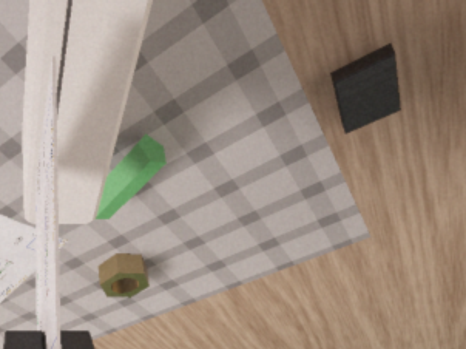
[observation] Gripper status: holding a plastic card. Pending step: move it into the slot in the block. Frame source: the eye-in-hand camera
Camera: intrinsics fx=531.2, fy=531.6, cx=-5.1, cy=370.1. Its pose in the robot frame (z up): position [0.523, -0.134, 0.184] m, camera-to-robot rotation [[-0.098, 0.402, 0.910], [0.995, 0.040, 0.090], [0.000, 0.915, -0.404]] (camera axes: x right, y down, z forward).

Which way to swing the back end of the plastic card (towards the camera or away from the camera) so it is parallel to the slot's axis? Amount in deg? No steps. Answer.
towards, 13°

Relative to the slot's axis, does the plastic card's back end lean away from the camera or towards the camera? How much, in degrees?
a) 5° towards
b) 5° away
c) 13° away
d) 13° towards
c

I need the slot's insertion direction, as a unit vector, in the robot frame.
[0.00, 0.00, -1.00]

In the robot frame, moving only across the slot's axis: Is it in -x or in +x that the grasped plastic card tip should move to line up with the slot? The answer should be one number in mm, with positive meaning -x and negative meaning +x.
+7

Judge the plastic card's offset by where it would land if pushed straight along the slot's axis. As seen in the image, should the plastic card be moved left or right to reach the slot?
Right

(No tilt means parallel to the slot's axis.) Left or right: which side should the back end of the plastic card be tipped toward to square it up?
Right

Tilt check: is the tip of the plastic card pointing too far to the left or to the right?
right

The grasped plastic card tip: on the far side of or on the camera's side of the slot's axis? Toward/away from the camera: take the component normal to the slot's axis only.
far side

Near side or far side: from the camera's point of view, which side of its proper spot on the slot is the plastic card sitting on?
Far side

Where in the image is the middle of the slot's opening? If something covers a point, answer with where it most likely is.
(60, 79)

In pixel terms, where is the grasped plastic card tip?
(44, 127)

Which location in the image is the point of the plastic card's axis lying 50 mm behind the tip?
(45, 291)

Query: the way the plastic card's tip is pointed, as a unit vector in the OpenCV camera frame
[0.01, -0.98, 0.19]

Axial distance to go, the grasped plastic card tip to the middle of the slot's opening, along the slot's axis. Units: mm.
11 mm

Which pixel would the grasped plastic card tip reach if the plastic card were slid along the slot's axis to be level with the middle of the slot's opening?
(42, 100)
